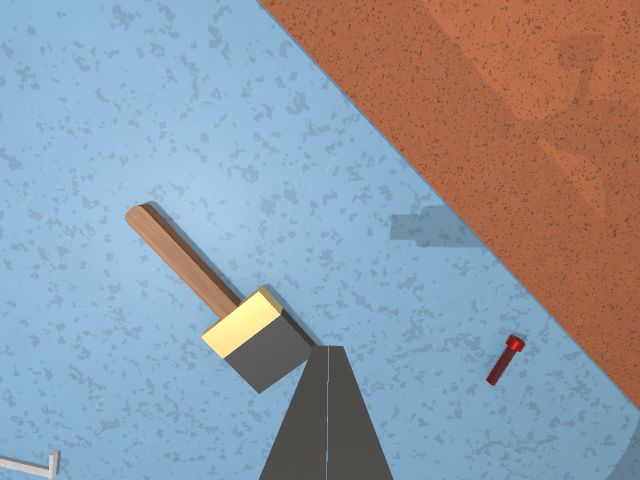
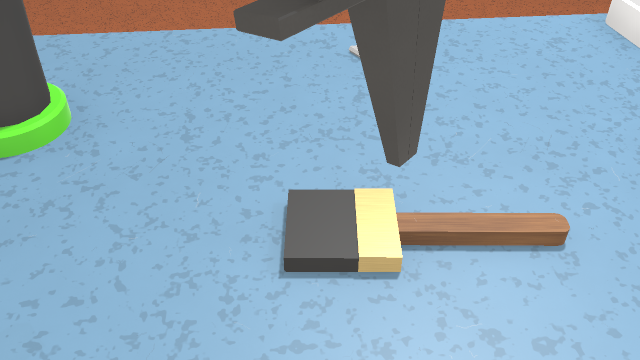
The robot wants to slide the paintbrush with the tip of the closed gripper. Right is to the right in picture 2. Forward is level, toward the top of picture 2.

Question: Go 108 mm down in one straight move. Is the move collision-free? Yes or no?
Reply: Yes
